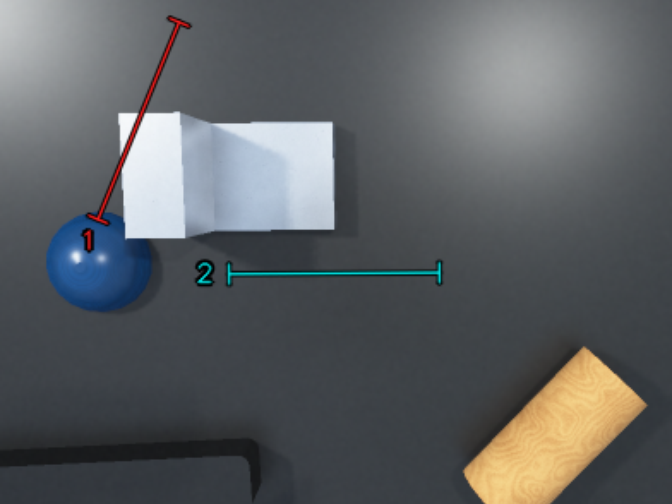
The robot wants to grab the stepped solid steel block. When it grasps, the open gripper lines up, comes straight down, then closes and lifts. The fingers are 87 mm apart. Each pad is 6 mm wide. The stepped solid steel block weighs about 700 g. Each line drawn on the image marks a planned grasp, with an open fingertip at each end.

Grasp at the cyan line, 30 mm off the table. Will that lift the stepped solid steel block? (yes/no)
no
